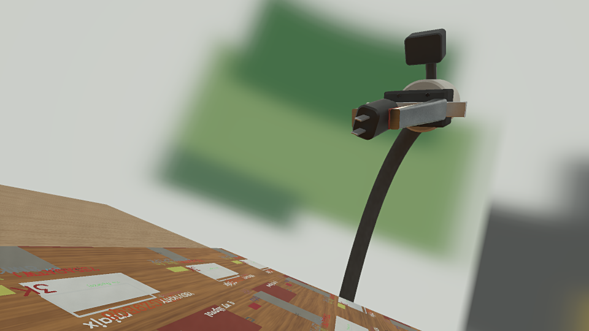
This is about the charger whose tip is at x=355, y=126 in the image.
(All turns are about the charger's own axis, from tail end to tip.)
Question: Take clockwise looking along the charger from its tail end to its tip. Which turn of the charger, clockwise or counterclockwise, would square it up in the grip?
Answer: clockwise
